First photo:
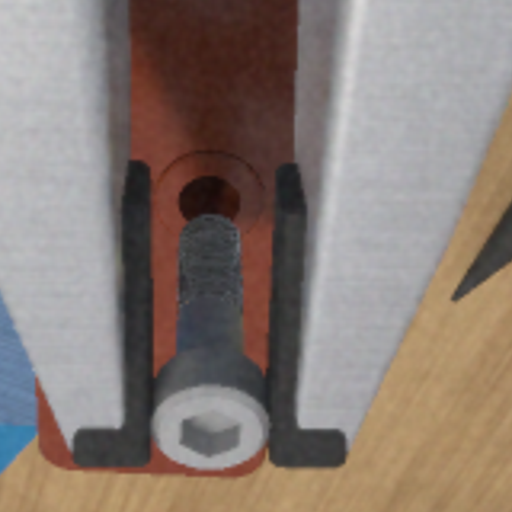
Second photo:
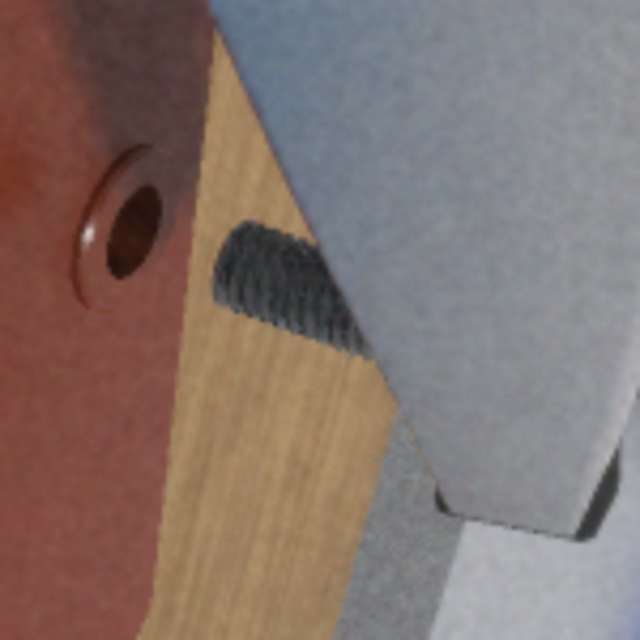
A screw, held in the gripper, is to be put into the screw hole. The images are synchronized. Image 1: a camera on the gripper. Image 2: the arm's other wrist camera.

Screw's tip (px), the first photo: x=209, y=238
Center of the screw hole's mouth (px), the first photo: x=209, y=202
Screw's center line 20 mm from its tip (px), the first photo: x=210, y=343
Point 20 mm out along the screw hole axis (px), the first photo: x=209, y=297
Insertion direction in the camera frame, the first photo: [-0.03, -0.69, 0.72]
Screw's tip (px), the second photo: x=233, y=262
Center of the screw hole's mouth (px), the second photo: x=134, y=232
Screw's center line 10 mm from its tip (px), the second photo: x=344, y=302
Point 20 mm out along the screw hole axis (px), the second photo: x=355, y=313
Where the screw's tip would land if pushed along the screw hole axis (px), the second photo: x=135, y=225
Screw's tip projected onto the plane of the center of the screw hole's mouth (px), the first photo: x=209, y=198
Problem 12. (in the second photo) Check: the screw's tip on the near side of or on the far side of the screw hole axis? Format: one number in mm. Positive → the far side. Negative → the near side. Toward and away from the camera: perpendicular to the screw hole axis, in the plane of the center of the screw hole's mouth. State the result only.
-0.3
